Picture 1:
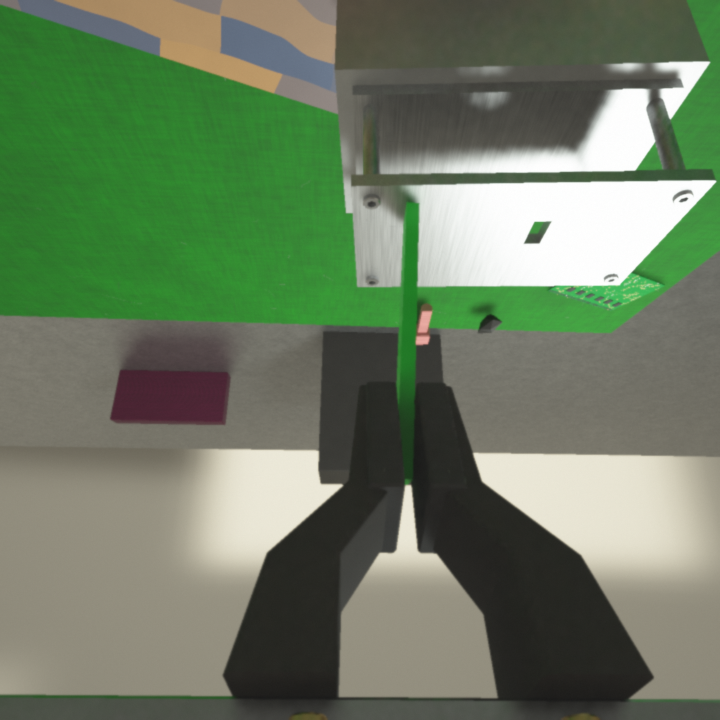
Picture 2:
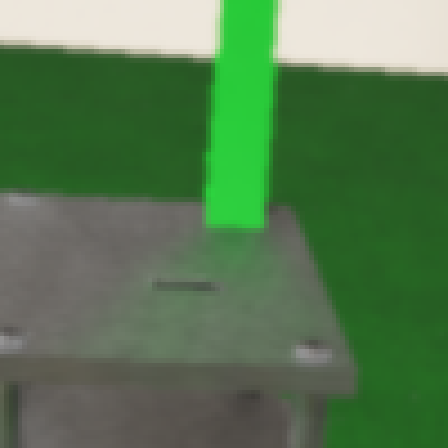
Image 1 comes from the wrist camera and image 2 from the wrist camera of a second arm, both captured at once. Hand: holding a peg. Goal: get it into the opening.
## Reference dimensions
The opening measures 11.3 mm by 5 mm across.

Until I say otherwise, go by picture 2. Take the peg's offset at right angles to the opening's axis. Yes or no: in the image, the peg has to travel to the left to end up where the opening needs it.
Yes

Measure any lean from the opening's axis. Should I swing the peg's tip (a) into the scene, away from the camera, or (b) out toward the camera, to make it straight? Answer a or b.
a

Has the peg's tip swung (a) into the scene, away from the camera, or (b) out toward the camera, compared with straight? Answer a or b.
b

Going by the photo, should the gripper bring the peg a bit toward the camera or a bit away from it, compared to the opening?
A bit toward the camera, 40.0 mm.

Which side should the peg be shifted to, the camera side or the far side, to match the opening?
The camera side, 40.0 mm.

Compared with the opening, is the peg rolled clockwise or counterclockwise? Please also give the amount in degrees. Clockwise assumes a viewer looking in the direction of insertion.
3° clockwise
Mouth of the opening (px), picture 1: (537, 233)
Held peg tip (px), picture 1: (411, 214)
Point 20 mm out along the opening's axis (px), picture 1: (546, 290)
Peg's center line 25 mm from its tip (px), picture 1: (408, 289)
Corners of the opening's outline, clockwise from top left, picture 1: (534, 221), (551, 221), (539, 243), (523, 244)
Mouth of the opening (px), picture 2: (186, 284)
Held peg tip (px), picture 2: (233, 225)
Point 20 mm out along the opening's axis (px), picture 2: (194, 156)
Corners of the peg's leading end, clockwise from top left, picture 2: (204, 221), (262, 225), (263, 228), (205, 225)
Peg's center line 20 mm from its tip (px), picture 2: (242, 107)
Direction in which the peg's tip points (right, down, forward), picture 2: [-0.07, 0.96, 0.29]
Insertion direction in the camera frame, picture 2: [-0.07, 0.94, 0.34]
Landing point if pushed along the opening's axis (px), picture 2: (233, 226)
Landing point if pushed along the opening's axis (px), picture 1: (411, 213)

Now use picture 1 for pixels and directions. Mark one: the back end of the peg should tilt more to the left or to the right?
right

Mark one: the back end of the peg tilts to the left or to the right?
left
